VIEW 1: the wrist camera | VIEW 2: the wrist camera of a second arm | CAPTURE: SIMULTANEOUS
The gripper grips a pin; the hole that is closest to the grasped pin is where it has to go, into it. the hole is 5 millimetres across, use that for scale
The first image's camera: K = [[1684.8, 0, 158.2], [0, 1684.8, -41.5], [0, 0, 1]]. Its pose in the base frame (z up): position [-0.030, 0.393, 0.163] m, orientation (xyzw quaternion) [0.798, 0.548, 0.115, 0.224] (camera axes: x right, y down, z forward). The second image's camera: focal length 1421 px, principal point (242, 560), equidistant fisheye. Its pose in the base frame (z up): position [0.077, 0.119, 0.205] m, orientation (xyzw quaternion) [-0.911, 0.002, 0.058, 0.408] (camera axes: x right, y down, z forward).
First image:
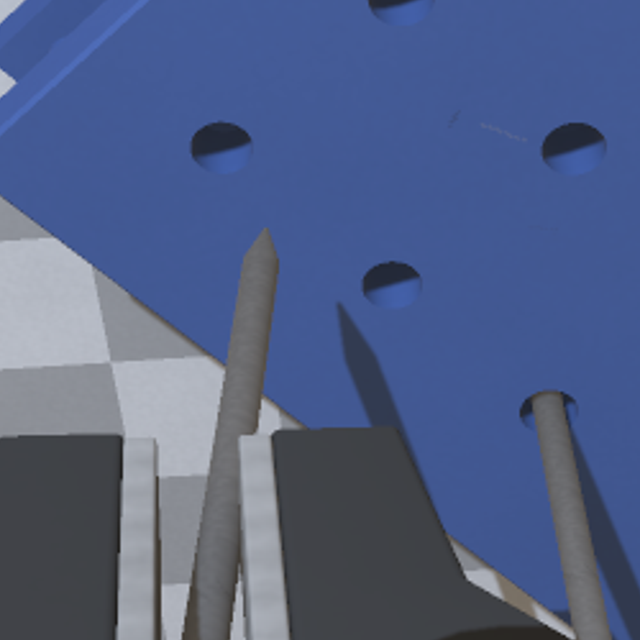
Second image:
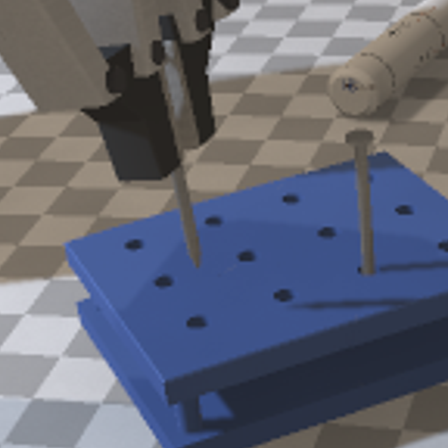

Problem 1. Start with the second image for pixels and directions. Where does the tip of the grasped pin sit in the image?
(198, 269)

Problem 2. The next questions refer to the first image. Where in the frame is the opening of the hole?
(221, 148)

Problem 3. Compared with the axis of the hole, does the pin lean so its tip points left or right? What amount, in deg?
right, 5 degrees

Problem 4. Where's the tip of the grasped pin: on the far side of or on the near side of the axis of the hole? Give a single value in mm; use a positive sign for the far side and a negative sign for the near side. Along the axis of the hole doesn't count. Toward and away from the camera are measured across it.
-0.2

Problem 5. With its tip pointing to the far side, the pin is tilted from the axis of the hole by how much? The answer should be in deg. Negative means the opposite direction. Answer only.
1

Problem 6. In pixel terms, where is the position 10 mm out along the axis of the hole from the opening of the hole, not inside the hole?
(217, 226)

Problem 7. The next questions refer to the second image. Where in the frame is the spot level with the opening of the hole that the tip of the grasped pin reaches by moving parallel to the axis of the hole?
(204, 312)

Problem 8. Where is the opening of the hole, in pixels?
(198, 322)

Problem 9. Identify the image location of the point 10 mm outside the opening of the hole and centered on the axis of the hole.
(191, 279)

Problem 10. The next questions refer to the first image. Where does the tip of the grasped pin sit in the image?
(266, 229)

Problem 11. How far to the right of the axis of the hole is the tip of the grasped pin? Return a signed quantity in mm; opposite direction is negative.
3.6

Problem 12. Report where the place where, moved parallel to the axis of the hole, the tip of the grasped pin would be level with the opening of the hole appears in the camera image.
(267, 147)

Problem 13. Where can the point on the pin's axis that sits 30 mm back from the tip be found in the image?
(219, 543)

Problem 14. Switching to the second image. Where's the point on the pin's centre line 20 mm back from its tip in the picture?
(180, 184)

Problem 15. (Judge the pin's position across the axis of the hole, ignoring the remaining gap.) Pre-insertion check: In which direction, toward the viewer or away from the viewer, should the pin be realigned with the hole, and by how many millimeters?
Toward the viewer, 3.2 mm

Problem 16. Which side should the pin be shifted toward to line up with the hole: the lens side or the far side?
the lens side

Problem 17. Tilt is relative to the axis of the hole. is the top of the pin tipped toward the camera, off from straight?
yes

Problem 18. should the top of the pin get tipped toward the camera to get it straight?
no
